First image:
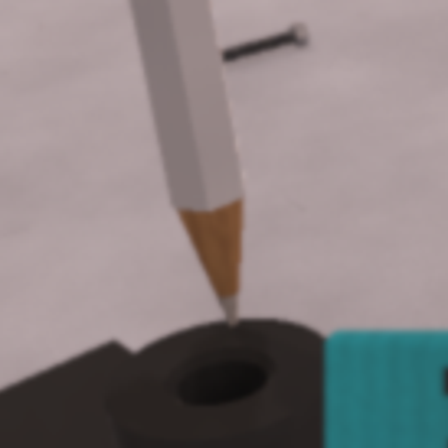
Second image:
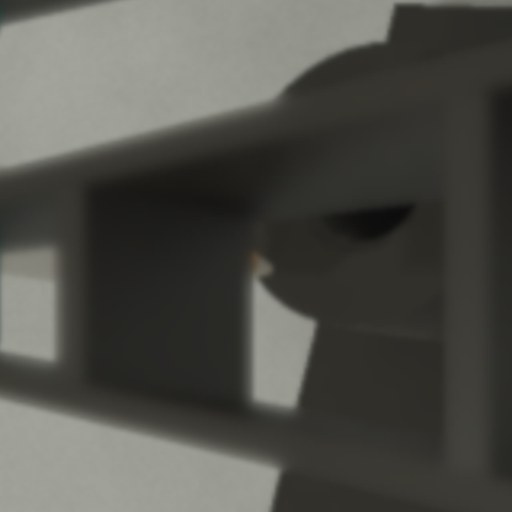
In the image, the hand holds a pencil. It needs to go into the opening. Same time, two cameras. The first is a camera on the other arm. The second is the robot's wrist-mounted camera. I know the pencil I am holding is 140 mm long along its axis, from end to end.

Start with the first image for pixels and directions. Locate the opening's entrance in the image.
(220, 375)
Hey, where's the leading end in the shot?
(233, 323)
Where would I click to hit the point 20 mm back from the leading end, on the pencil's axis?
(202, 163)
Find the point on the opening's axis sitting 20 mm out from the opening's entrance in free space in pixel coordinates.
(185, 211)
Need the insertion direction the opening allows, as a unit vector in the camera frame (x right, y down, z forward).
[0.15, 0.87, 0.48]
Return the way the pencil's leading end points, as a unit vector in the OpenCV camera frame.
[0.14, 0.87, 0.47]
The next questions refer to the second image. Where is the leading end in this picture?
(267, 268)
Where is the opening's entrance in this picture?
(361, 184)
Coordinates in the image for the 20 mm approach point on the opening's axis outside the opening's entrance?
(240, 153)
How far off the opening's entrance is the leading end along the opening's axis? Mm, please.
0 mm
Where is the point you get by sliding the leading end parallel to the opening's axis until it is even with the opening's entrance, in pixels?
(268, 269)
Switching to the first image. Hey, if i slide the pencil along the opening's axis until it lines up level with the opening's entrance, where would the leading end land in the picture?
(233, 324)
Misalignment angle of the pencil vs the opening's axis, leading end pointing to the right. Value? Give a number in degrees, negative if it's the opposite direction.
0
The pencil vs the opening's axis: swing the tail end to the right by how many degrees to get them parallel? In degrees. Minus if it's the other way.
0
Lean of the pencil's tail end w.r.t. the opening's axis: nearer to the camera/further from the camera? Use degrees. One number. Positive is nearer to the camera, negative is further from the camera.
0
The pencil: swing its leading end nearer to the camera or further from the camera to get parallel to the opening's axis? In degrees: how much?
0°
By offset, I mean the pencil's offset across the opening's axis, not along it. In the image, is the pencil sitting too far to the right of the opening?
Yes
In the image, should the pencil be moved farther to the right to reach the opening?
No
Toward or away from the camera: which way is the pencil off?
Away from the camera
